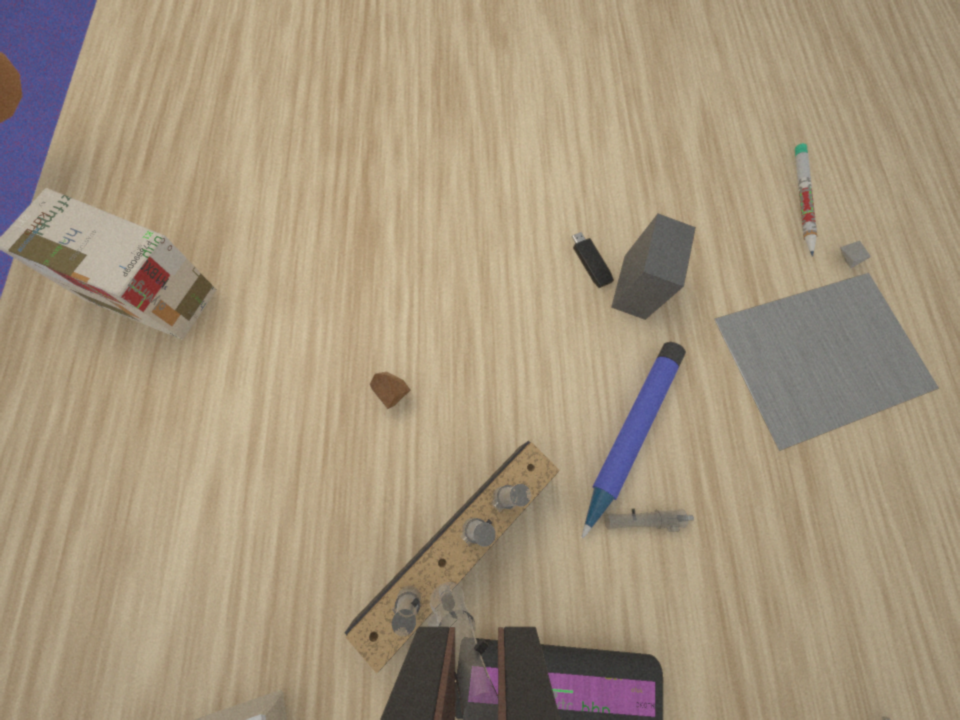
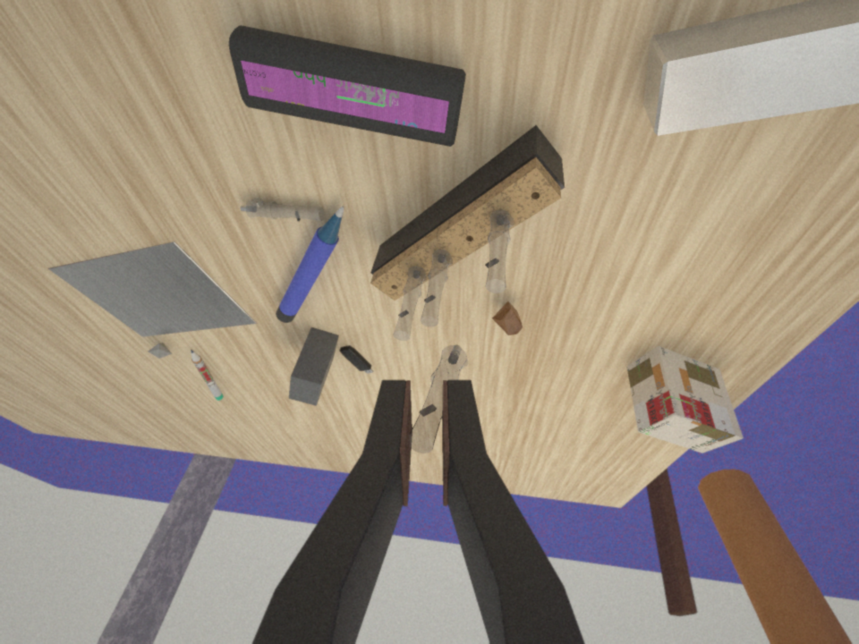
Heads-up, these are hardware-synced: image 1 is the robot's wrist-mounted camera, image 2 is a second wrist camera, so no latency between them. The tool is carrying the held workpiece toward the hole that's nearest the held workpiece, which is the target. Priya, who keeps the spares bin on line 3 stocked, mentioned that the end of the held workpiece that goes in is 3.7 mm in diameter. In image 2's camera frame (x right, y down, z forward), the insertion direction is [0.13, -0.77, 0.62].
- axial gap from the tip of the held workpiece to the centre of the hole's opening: 69.3 mm
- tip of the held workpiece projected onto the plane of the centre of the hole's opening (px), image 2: (472, 237)
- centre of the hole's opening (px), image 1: (442, 562)
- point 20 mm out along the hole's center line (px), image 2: (465, 265)
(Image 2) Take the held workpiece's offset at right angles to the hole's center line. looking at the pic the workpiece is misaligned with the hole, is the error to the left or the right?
to the right
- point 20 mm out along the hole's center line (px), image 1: (443, 568)
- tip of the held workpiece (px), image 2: (457, 348)
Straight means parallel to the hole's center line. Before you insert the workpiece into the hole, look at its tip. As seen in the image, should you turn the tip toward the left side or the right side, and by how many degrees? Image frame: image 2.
The left side, 9 degrees
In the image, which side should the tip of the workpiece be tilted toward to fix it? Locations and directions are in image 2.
Left
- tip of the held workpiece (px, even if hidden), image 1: (444, 590)
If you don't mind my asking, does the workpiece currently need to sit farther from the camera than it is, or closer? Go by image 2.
farther
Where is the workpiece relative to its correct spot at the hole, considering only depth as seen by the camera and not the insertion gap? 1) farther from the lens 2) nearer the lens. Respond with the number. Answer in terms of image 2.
2
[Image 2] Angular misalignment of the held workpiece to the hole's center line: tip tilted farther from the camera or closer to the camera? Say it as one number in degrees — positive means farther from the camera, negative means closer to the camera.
+18
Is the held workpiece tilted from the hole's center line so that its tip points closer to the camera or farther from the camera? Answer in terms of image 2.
farther
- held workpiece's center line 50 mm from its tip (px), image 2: (420, 441)
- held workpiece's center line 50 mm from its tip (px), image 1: (482, 710)
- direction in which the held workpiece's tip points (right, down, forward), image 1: [-0.27, -0.01, 0.96]
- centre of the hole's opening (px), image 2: (469, 238)
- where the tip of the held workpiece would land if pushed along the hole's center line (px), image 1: (439, 564)
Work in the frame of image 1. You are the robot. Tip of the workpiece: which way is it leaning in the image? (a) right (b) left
b
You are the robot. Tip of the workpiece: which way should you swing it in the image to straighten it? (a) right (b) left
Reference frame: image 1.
a
